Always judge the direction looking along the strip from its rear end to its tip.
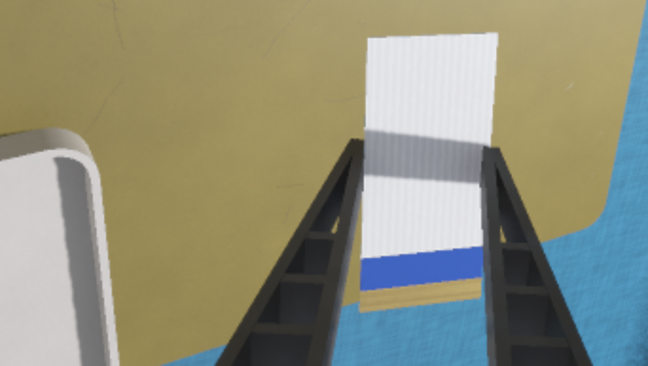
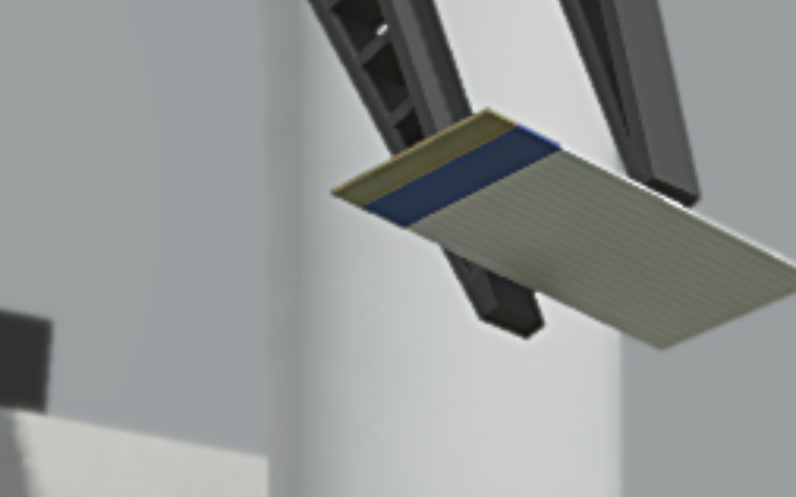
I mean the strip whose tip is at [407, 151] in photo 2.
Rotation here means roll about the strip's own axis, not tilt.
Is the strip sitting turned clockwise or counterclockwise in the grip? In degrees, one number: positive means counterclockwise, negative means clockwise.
15
